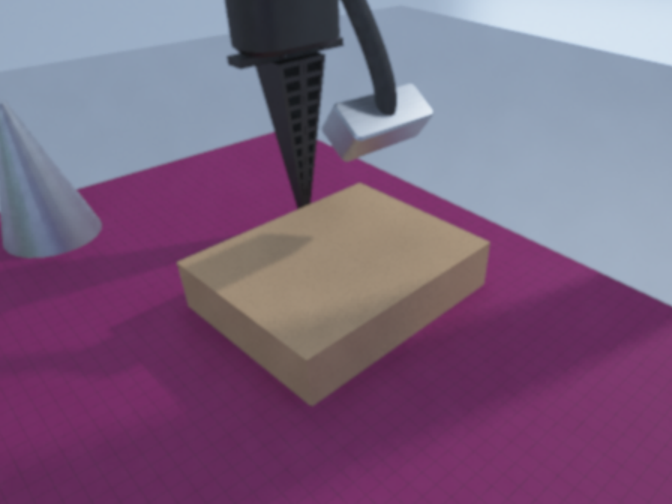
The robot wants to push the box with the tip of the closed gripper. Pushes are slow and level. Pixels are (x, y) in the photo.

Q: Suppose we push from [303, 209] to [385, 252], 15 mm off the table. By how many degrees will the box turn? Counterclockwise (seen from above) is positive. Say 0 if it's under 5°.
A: -27
